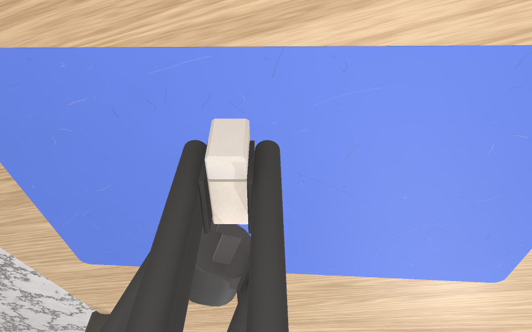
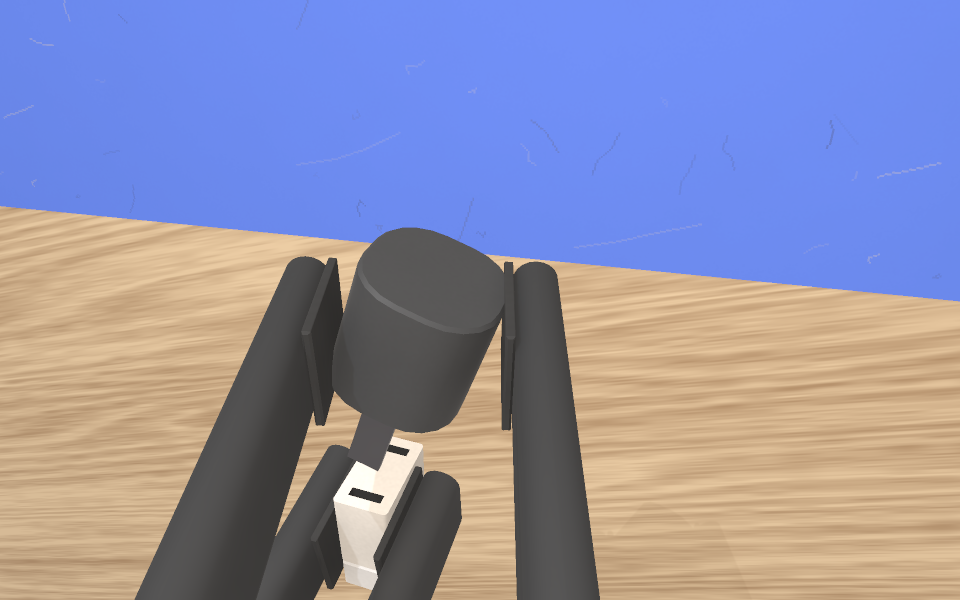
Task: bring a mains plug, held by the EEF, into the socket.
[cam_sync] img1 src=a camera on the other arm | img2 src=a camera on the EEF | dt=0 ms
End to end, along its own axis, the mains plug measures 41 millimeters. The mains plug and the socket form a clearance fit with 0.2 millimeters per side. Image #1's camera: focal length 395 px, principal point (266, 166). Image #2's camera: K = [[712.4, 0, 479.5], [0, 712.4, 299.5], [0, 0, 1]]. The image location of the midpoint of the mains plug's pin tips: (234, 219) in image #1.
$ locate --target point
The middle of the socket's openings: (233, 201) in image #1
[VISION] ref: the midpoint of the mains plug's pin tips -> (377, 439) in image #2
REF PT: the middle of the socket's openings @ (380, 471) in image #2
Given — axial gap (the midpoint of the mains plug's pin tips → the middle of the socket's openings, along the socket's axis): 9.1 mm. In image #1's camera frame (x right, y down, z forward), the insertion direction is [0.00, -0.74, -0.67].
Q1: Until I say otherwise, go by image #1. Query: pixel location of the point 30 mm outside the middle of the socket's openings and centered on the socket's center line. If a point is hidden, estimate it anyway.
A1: (237, 255)

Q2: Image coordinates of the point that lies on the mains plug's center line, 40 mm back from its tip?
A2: (209, 276)

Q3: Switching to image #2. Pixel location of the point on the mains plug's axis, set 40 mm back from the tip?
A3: (436, 279)

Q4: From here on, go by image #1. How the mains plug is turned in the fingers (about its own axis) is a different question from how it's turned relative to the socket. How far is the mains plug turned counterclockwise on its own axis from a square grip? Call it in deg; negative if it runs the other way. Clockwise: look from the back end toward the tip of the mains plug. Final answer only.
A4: -17

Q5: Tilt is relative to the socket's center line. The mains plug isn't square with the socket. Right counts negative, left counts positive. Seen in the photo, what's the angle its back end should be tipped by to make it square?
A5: -17°

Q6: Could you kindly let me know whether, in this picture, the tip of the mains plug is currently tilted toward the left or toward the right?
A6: The tip is tilted toward the right.

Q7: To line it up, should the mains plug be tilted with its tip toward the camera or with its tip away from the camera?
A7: Tilt it 5° with its tip away from the camera.

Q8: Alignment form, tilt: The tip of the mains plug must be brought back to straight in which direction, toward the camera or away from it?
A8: The tip must be brought back 5° away from the camera.

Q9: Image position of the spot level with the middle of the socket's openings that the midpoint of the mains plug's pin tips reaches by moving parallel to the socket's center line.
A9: (232, 201)

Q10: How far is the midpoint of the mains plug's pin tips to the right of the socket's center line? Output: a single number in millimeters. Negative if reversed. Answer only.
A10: -0.2

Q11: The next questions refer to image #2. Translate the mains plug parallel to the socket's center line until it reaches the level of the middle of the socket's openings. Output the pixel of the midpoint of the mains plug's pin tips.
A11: (380, 471)

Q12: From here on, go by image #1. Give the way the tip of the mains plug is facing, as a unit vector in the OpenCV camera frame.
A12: [0.30, -0.68, -0.67]
